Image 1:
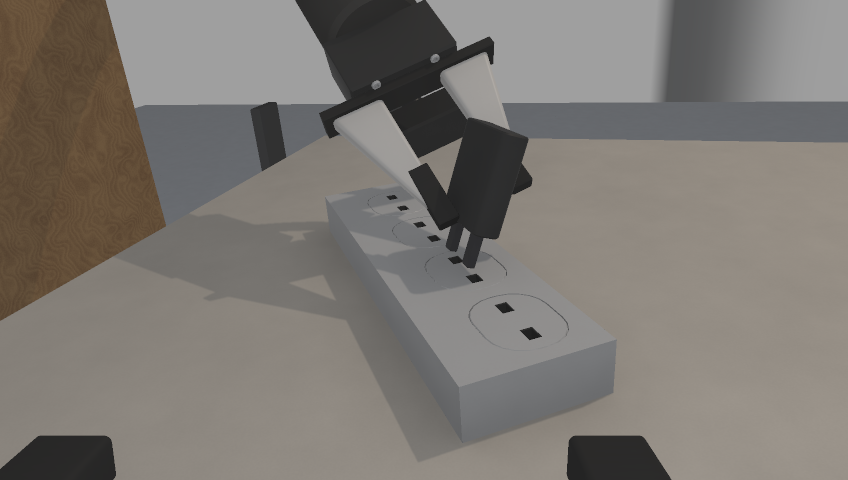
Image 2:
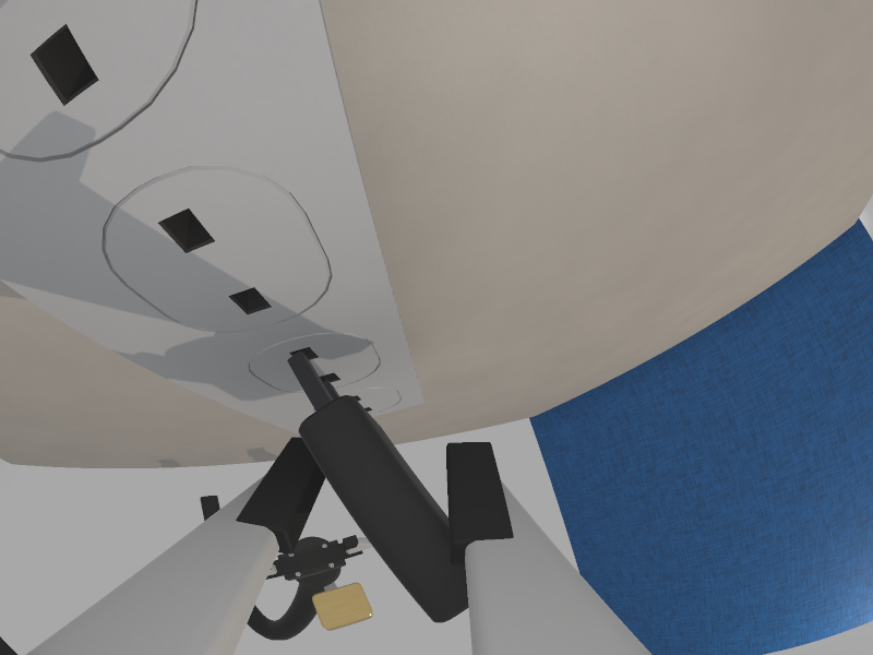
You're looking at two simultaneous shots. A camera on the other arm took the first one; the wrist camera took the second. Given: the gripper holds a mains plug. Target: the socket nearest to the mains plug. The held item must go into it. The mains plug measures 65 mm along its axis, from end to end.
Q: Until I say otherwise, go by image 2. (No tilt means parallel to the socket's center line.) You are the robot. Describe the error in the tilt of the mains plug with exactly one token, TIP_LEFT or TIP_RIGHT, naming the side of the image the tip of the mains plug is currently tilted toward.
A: TIP_LEFT
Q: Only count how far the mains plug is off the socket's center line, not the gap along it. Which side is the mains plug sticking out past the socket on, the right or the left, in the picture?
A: left
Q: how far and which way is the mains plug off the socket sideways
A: 1.9 mm left
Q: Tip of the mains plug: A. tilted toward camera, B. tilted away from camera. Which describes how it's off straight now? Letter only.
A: B
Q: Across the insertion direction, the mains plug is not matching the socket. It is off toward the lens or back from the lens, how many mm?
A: Toward the lens, 5.7 mm.
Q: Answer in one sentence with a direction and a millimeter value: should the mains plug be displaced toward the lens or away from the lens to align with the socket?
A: It should be displaced 5.7 mm away from the lens.
